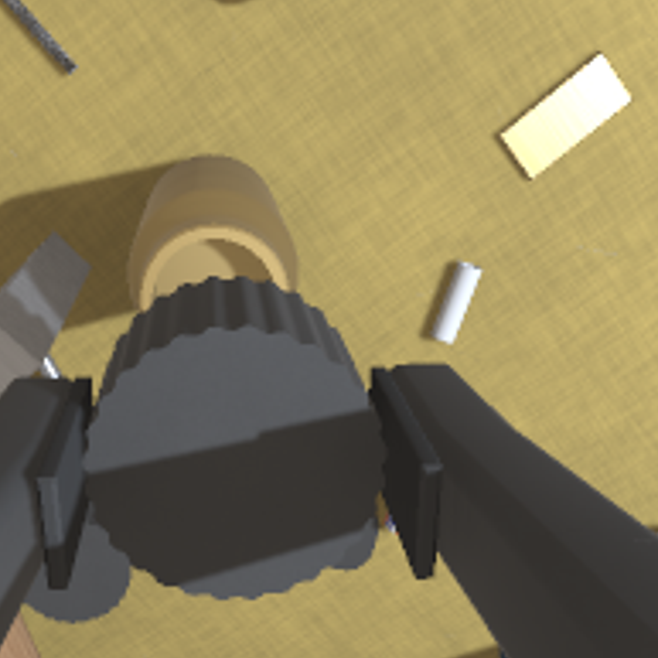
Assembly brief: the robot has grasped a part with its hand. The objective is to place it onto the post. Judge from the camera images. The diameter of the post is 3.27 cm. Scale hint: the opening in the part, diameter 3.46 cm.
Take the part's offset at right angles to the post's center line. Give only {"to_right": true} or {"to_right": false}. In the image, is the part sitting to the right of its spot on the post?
{"to_right": true}
